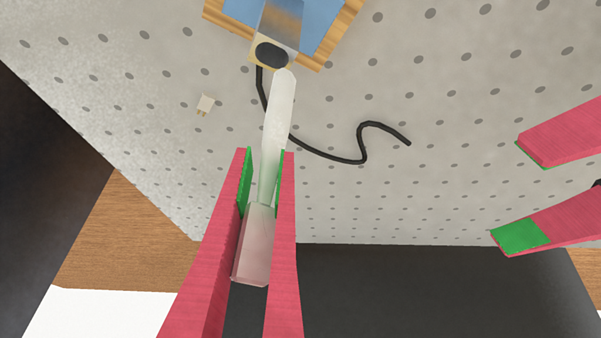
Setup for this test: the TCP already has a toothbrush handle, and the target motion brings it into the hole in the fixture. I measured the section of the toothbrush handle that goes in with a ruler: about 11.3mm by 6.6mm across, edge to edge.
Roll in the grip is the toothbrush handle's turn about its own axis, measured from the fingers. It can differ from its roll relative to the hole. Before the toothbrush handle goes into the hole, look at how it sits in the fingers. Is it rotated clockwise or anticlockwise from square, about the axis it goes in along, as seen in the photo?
It's rotated clockwise from square.
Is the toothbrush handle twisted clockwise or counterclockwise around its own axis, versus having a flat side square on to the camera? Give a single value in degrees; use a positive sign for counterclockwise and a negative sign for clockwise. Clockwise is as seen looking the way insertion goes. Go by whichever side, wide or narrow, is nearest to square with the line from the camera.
-23
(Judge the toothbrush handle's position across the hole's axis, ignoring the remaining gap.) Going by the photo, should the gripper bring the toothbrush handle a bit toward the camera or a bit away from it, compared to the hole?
A bit toward the camera, 3.0 mm.
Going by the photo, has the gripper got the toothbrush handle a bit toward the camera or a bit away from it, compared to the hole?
A bit away from the camera, 3.0 mm.
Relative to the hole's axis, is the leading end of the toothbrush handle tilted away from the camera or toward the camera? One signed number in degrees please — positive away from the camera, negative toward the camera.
-4
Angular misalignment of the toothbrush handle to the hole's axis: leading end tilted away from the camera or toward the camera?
toward
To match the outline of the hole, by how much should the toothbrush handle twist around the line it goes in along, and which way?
Anticlockwise, 7°.
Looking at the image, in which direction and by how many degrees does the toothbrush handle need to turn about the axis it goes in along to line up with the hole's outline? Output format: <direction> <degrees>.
counterclockwise 7
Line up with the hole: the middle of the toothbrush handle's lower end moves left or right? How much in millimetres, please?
left, 8.0 mm
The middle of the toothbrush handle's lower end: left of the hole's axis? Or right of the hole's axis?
right
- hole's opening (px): [272, 56]
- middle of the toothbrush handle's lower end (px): [286, 72]
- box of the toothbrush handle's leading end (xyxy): [279, 67, 292, 77]
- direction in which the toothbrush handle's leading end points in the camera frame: [0.09, -0.84, 0.54]
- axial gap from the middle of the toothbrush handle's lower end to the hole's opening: 6.3 mm
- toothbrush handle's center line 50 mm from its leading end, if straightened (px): [274, 153]
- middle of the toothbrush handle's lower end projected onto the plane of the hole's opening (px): [287, 64]
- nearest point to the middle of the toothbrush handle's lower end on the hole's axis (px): [270, 63]
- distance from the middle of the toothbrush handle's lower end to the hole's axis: 8.5 mm
